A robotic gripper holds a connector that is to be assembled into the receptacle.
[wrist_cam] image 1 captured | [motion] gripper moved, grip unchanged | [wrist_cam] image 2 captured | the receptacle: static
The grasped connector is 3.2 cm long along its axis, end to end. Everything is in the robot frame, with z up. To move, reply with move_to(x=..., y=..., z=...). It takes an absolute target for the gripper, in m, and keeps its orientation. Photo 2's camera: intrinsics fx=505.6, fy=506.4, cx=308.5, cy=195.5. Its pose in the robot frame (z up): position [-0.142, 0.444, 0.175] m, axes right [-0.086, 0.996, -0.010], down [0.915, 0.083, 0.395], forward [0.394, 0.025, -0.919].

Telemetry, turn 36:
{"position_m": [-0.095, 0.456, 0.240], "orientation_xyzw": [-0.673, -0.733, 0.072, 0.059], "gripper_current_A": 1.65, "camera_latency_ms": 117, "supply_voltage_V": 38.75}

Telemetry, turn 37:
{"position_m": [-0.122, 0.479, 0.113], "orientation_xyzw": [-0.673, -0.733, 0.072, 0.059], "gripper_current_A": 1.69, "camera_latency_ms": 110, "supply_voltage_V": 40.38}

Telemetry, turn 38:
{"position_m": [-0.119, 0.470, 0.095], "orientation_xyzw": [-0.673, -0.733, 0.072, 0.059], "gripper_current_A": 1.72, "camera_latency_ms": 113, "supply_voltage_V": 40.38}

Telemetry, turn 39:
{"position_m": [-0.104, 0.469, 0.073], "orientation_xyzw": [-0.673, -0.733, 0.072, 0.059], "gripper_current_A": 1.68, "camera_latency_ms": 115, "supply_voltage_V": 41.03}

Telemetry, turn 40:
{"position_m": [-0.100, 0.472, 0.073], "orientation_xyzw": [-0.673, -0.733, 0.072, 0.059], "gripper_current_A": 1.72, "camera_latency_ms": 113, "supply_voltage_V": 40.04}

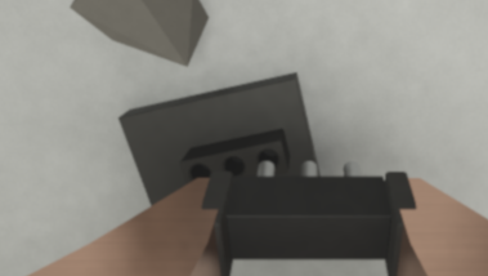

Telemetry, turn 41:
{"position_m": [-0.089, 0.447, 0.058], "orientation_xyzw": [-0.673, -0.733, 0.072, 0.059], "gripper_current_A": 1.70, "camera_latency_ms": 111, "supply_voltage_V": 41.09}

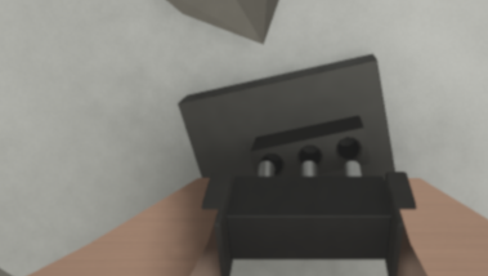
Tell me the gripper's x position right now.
-0.089 m
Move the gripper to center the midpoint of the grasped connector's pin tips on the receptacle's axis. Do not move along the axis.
move_to(x=-0.088, y=0.447, z=0.058)
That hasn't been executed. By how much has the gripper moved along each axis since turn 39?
[0.015, -0.022, -0.015]
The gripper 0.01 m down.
move_to(x=-0.089, y=0.447, z=0.048)
